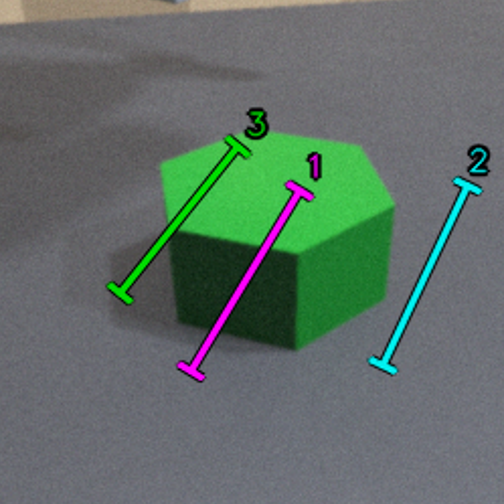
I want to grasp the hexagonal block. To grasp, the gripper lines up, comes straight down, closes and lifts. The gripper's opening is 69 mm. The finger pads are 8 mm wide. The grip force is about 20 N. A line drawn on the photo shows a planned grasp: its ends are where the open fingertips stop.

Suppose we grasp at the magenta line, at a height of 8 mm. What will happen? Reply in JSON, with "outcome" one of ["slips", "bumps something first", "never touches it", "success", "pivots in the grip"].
{"outcome": "success"}
